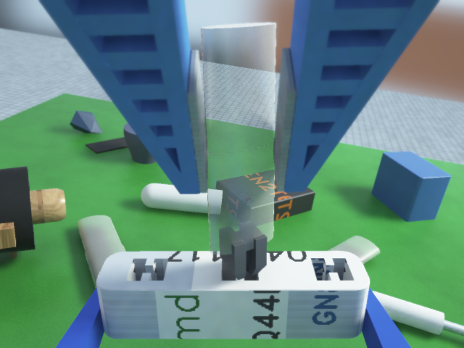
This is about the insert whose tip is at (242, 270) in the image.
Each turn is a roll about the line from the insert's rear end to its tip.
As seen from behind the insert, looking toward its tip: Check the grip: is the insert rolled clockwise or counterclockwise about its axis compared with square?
Counterclockwise
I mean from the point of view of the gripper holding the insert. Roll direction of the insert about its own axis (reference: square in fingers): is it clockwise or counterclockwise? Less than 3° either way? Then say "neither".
Counterclockwise
